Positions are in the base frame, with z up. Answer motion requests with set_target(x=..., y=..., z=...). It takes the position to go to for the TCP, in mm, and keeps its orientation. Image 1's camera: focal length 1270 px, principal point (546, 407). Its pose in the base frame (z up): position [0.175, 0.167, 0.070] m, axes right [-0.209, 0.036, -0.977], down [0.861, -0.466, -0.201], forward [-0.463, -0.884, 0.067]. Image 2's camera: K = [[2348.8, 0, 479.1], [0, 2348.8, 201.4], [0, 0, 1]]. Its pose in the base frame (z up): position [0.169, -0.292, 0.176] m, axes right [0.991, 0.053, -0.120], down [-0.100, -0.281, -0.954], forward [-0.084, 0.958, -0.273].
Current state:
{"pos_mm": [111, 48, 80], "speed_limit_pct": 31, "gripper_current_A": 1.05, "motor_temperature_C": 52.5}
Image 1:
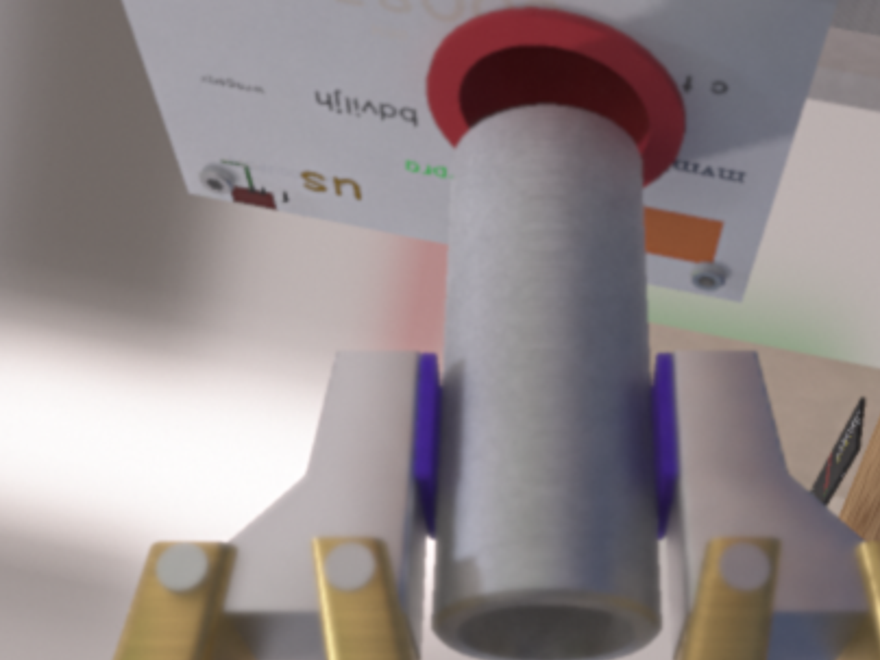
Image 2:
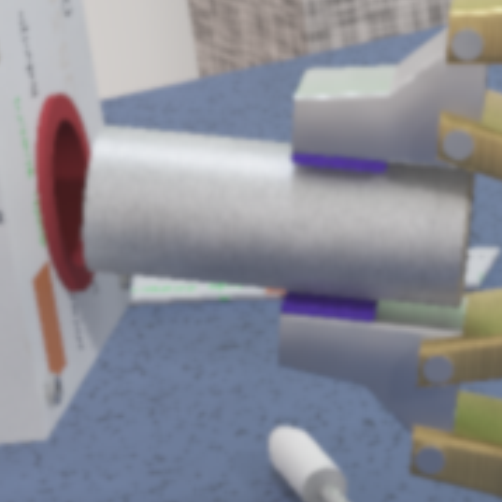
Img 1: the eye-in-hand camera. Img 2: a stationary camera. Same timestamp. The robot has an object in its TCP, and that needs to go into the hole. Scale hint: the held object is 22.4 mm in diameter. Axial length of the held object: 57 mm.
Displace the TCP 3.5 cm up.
set_target(x=111, y=48, z=115)
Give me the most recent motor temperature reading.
52.5 C
